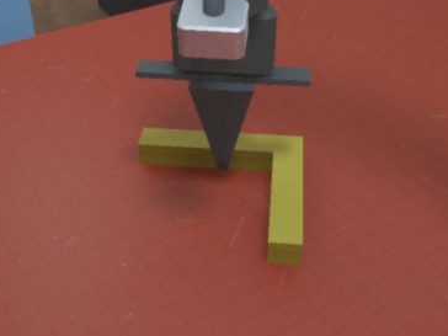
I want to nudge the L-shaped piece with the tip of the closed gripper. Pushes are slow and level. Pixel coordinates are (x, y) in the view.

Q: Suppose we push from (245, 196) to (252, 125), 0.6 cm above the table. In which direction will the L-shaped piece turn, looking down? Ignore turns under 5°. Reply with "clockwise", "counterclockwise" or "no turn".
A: no turn
